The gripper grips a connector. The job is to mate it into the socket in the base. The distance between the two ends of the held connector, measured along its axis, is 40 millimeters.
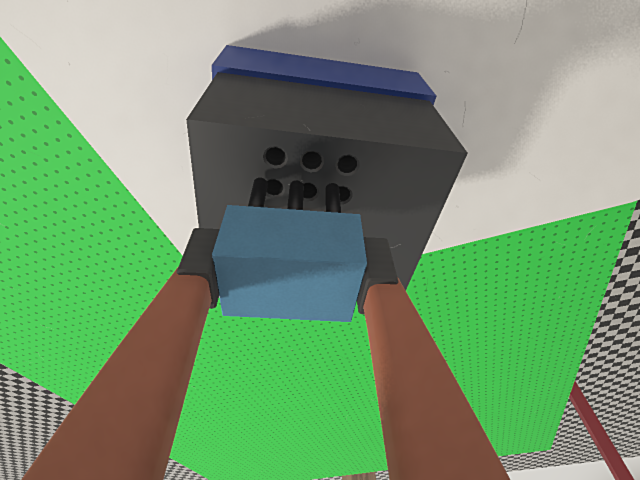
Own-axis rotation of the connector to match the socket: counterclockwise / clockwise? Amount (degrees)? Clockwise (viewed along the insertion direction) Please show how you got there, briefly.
Across its leading end, its midline runs from [256, 197] to [335, 203]
Matched to the socket, that would run from [256, 196] to [334, 204]
So it's rolled about 2° counterclockwise
Answer: clockwise, 2°
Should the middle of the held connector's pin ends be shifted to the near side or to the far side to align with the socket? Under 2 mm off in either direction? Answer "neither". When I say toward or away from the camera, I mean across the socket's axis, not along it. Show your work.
Leading end at [295, 200], socket at [309, 177]
Gap along the axis ≈ 3.7 mm
Pushed straight in, it lands at [296, 194]
Its miss has a component of 17.7 px to the far side
Scale that way ≈ 2.45 px/mm
Offset = 17.7 / 2.45 = 7.2 mm
Answer: near side
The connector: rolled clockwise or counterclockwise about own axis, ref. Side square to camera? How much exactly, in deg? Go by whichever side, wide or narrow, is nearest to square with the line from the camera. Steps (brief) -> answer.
Across its leading end, its midline runs from [256, 197] to [335, 203]
Square to the camera, that would run from [256, 197] to [334, 203]
So it's rolled about 1° counterclockwise
Answer: counterclockwise, 1°
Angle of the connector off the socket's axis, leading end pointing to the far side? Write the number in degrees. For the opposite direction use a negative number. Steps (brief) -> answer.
Leading end at [295, 200]
30 mm back along its center line: [291, 264]
If it were straight, that would be at [293, 261]
The difference has a component of 2.8 px to the far side
At about 2.51 px/mm, that's 2.8 / 2.51 = 1.1 mm
Its back end leans asin(1.1 / 30) = 2° that way, so its leading end points to the near side
Answer: -2
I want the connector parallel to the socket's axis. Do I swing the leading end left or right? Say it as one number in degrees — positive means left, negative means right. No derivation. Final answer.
1
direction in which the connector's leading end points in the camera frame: [0.00, -0.68, 0.73]
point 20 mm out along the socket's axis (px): [309, 212]
